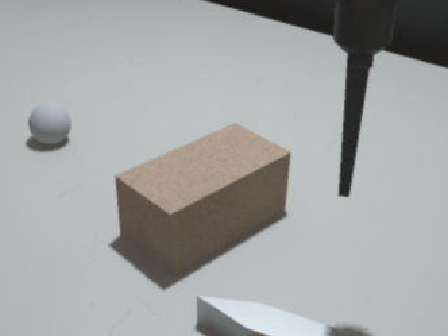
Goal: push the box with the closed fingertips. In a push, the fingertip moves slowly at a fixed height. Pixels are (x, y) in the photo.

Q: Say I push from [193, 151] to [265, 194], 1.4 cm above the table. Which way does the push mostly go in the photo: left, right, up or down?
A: right

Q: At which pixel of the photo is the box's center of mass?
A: [206, 193]

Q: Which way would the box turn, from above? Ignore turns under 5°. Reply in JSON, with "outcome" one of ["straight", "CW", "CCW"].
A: {"outcome": "CW"}
